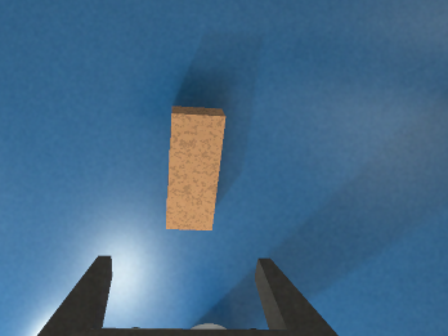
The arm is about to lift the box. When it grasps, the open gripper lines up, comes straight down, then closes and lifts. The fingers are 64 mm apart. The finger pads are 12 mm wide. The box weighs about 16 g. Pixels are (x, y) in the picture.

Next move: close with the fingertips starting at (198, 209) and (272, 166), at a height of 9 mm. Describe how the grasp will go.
A finger hits the box on the way in.
